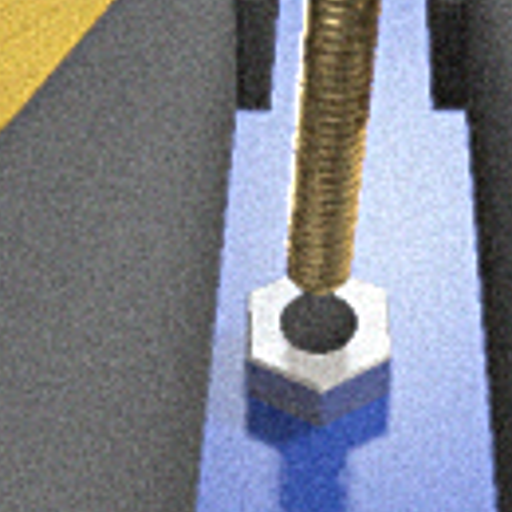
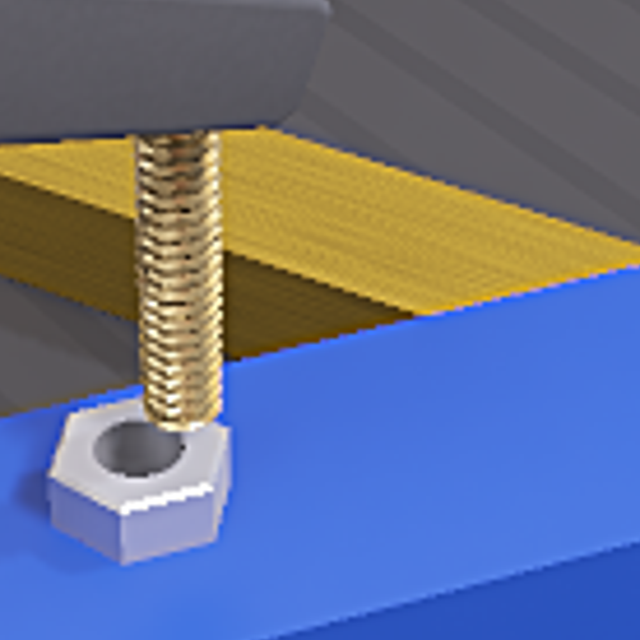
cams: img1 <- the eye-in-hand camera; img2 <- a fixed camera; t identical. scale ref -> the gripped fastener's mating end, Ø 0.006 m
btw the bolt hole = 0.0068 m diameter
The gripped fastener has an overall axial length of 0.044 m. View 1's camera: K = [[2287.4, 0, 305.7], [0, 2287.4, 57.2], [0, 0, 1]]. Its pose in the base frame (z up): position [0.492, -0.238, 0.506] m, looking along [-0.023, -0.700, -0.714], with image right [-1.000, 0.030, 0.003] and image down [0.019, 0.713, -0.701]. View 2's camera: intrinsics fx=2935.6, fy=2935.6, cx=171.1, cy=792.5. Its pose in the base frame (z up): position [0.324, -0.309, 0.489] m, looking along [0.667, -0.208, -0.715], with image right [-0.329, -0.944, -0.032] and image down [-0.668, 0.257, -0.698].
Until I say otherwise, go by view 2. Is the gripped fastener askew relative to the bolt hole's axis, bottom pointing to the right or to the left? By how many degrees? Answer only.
left, 1°
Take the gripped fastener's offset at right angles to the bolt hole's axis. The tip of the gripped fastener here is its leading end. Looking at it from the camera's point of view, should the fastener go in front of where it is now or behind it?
front
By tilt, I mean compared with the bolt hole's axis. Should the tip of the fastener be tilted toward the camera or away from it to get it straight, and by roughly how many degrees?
Toward the camera, 3°
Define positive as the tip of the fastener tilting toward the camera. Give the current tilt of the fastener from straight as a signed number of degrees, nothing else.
-3
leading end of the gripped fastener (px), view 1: (318, 270)
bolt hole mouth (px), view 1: (318, 322)
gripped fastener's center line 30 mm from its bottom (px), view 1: (341, 21)
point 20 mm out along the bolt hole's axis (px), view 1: (320, 166)
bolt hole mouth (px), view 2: (138, 448)
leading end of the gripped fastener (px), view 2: (181, 408)
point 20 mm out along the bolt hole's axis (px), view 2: (127, 222)
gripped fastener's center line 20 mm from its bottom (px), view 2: (177, 186)
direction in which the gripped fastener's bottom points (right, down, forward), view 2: [0.02, 0.66, 0.75]
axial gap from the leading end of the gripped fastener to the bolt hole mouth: 2.8 mm
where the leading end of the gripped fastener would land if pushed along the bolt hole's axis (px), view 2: (182, 437)
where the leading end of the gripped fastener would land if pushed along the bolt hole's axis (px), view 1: (318, 290)
